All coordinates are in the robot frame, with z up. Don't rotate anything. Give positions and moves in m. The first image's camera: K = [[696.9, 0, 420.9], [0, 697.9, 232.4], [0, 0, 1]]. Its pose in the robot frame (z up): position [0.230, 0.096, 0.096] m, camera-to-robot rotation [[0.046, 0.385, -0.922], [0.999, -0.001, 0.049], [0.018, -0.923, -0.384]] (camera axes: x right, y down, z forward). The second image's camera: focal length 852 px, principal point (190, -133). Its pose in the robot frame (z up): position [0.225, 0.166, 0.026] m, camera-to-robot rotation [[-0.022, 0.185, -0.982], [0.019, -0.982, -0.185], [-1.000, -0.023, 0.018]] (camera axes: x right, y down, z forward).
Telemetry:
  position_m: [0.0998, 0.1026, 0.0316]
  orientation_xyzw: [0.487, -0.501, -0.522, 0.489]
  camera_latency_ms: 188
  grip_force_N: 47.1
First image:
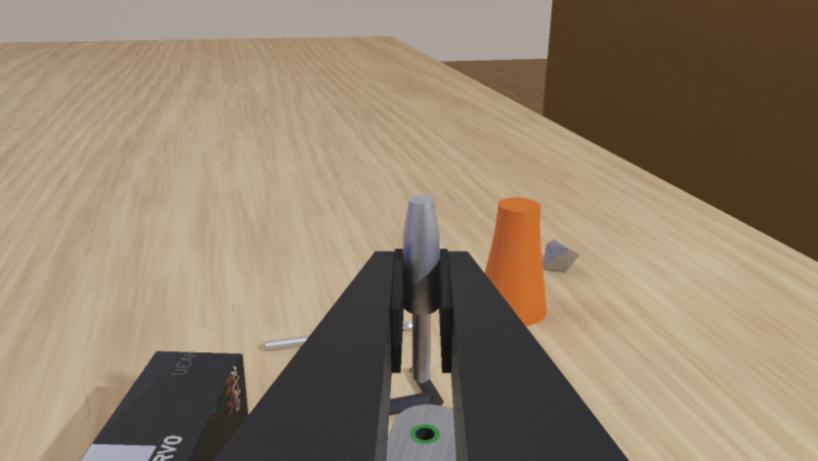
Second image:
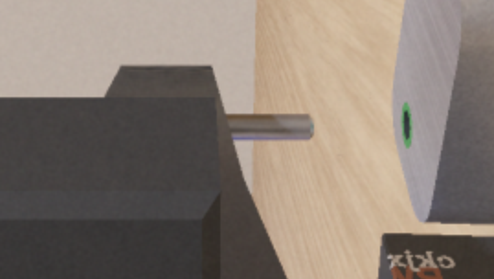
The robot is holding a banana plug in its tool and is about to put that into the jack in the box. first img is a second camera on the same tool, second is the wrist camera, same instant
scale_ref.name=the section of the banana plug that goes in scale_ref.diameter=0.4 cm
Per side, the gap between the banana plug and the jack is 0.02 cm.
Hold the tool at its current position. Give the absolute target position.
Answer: [0.0998, 0.1026, 0.0316]
